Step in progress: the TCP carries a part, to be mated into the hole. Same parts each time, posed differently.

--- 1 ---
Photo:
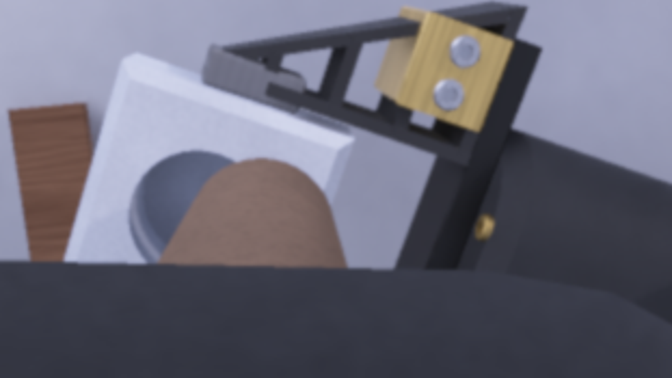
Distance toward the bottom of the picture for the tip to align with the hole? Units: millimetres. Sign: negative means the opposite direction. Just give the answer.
0.2
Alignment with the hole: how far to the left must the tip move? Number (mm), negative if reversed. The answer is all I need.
11.6
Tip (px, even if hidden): (262, 228)
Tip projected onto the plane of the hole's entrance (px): (263, 217)
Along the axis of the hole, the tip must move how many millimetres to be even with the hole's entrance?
Hard to tell from nearly end-on: probably 0 to 18 mm. A look from the side would help.

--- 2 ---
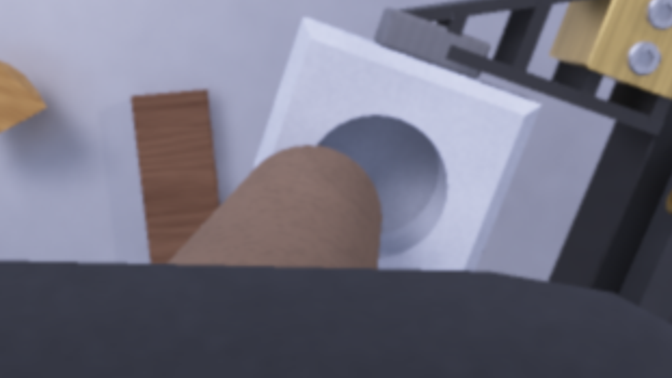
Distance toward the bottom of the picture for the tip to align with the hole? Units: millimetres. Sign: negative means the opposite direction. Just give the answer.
-4.5
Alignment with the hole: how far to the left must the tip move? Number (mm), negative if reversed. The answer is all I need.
-11.2
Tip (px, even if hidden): (310, 215)
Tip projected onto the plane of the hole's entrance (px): (310, 213)
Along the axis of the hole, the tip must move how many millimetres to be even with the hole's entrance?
Hard to tell from nearly end-on: probably 0 to 11 mm. A look from the side would help.
